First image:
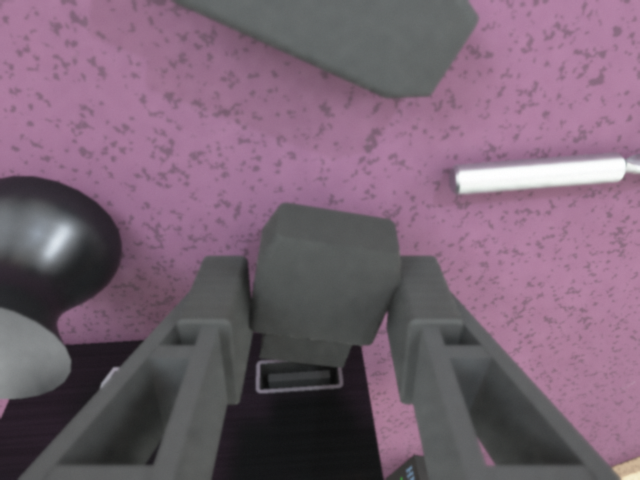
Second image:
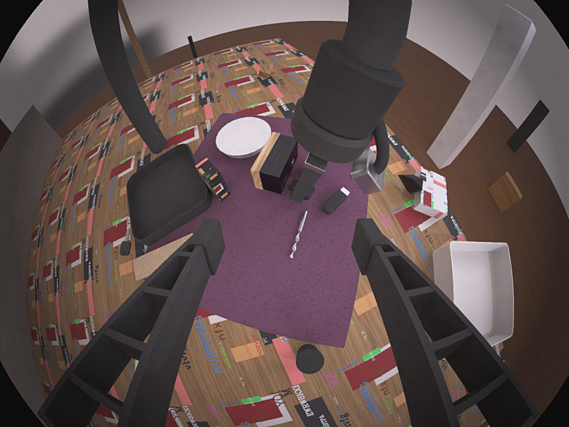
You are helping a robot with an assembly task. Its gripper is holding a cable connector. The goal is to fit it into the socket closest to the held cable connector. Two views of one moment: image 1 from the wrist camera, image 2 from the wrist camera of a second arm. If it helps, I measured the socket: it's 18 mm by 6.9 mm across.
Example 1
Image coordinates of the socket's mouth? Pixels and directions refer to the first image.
[299, 373]
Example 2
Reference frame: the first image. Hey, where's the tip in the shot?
[302, 350]
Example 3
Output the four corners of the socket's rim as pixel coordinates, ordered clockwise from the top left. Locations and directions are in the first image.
[260, 363], [336, 358], [339, 384], [259, 390]
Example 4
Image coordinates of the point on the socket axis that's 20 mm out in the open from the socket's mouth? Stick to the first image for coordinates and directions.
[296, 317]
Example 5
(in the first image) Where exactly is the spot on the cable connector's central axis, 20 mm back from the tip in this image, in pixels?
[320, 287]
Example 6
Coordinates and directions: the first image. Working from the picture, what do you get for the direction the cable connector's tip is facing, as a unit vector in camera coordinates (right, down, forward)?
[-0.20, 0.73, 0.65]
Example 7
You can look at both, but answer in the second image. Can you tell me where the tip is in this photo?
[290, 183]
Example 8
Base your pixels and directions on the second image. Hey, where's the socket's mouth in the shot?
[284, 181]
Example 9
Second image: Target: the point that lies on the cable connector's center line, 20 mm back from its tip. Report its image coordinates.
[302, 189]
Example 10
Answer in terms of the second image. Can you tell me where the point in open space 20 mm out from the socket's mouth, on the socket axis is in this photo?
[296, 185]
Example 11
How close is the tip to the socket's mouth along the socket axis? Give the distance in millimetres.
11 mm
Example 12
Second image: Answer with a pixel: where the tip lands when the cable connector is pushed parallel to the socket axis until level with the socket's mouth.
[283, 181]
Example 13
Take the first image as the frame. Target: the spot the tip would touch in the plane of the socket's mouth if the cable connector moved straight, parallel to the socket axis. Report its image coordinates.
[303, 379]
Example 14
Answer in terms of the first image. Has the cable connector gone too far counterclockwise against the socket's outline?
No
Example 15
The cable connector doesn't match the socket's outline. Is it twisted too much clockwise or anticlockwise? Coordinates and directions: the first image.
clockwise
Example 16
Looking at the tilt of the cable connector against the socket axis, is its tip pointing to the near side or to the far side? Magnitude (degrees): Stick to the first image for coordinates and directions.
far side, 1°
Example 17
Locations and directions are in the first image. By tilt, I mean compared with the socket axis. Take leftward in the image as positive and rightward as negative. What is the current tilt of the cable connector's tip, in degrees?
12°
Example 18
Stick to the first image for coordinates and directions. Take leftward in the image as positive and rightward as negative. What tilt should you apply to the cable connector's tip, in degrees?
-12°
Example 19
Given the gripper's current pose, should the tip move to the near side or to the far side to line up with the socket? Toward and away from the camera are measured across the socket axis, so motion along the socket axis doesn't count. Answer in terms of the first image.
far side
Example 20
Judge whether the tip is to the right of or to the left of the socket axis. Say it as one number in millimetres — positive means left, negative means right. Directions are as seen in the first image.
-1
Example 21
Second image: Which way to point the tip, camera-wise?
Toward the camera.
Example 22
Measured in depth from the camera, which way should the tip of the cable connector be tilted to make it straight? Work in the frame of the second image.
Toward the camera
